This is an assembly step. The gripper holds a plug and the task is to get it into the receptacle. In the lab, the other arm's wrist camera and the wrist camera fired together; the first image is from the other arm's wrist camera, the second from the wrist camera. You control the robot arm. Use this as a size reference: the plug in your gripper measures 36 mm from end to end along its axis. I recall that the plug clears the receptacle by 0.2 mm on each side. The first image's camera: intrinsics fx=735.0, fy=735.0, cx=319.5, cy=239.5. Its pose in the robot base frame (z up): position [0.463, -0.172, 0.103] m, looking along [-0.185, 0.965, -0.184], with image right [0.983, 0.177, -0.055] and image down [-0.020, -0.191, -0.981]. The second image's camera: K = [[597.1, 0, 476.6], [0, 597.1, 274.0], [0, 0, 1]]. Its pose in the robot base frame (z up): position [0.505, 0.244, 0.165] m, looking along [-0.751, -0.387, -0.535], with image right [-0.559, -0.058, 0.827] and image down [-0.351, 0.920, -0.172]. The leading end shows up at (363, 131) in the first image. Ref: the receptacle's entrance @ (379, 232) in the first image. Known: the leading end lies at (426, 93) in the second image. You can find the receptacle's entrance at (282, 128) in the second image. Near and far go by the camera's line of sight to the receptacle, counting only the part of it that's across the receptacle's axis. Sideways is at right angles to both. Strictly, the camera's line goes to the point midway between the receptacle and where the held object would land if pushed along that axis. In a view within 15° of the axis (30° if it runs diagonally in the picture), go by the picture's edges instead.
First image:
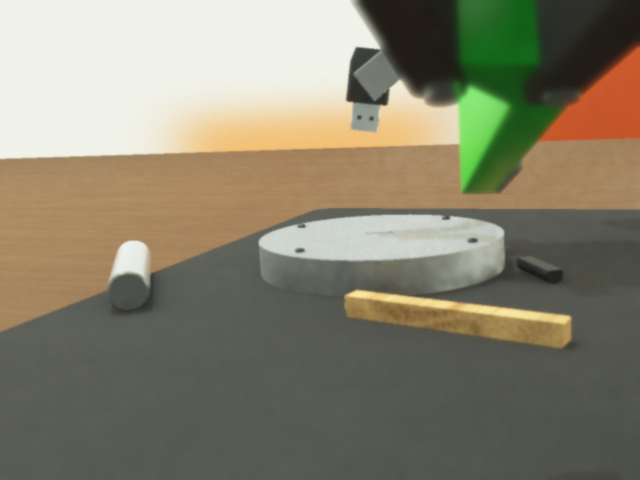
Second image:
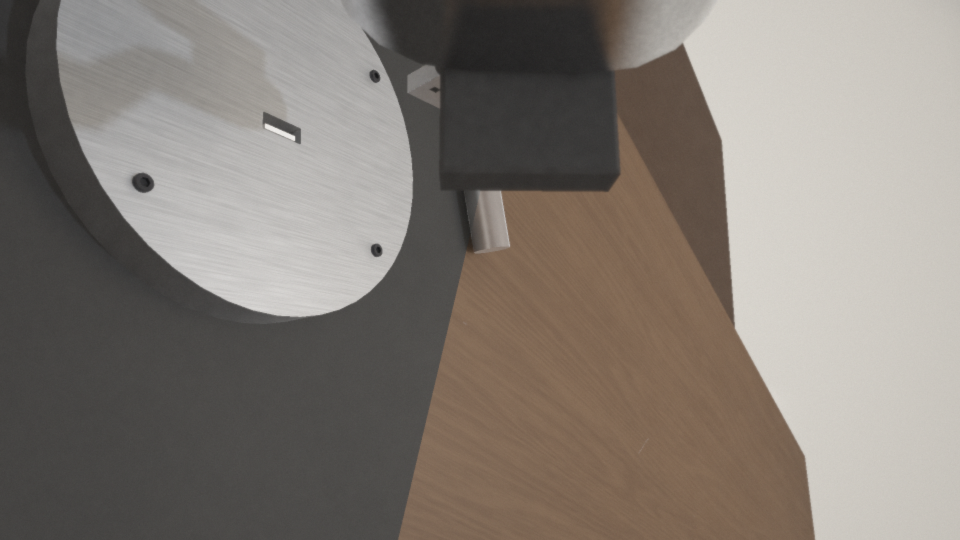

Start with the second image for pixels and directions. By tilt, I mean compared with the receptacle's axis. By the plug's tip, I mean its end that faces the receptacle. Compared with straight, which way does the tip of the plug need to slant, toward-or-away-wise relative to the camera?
Toward the camera
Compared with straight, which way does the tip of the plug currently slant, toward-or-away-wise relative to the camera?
Away from the camera
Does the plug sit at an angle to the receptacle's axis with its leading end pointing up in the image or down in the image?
down
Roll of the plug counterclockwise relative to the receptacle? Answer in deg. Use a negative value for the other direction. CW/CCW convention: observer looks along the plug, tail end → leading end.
-1
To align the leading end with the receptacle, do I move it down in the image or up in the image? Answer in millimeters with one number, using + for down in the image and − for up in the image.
-6
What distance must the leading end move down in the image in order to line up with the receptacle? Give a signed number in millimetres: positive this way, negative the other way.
-6
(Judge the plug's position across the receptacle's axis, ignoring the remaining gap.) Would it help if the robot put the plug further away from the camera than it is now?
No
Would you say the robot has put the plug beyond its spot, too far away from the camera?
Yes
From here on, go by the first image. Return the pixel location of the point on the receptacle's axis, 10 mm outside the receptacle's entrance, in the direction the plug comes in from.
(378, 210)
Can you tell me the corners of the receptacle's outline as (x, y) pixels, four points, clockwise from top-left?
(365, 232), (392, 231), (393, 232), (366, 234)
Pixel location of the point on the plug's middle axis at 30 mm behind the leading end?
(371, 61)
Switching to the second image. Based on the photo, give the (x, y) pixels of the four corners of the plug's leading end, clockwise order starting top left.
(406, 74), (445, 94), (445, 112), (406, 93)
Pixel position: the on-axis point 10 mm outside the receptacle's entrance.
(307, 116)
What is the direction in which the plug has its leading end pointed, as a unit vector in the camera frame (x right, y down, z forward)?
[-0.73, 0.15, 0.67]
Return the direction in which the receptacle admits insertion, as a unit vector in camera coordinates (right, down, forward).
[-0.83, 0.17, 0.54]
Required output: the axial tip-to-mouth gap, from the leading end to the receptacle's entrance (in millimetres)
45 mm
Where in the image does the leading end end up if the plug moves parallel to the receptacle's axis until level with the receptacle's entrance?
(296, 149)
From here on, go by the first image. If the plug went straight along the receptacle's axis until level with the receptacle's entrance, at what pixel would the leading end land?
(368, 231)
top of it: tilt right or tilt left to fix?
left
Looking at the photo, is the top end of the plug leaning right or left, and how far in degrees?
Right, 9°
